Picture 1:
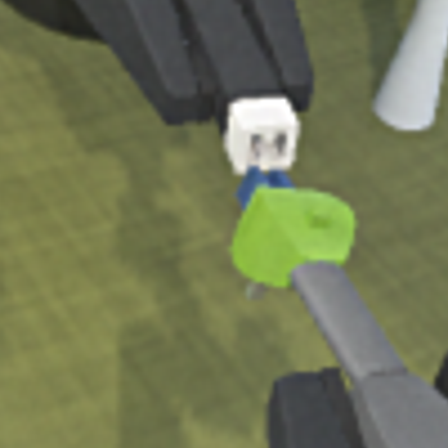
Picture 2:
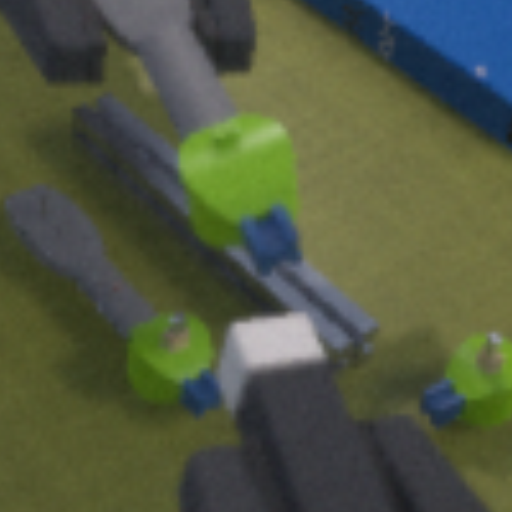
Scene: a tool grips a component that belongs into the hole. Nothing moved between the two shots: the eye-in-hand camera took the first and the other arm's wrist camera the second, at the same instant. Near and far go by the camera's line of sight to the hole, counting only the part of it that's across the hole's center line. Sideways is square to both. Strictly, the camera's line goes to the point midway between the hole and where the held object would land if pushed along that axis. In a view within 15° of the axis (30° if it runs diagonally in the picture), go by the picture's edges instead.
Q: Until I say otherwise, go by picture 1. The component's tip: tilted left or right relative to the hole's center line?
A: Left
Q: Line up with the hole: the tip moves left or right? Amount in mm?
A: Right, 3.1 mm
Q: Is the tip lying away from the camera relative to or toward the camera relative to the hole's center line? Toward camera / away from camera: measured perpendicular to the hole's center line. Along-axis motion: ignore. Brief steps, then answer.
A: Picture 1: tip at (257, 180), hole at (267, 147)
Picture 2: tip at (280, 257), hole at (261, 346)
Let g be the gap along the axis, d the offset away from picture 1's camera, and s the offset to the right in picture 1
s ≈ -3.1 mm
In picture 1 it looks 3.6 mm out along the axis: 0.69 g + 0.72 d + 0.01 s = 3.6
In picture 2 it looks 8.5 mm out along the axis: 0.79 g - 0.39 d + 0.46 s = 8.5
Solving: g = 10.2 mm, d = -4.8 mm
Final answer: Toward
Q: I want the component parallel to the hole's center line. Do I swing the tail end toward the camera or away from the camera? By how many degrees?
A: Away, 1°
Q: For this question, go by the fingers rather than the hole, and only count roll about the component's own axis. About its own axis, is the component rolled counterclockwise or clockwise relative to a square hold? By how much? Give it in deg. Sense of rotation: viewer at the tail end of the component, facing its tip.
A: Hard to tell from this view: somewhere between 32° clockwise and 2° clockwise. A closer look or another angle would help.
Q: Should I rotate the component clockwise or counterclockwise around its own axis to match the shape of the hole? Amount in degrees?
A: Can't tell exactly from this view: somewhere between 3° clockwise and 27° counterclockwise. A closer look or another angle would help.
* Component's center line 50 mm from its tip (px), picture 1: (418, 440)
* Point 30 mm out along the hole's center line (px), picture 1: (331, 290)
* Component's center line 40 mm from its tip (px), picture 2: (164, 42)
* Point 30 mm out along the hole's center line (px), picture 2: (189, 171)
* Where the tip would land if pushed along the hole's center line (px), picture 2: (308, 321)
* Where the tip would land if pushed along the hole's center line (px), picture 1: (238, 135)
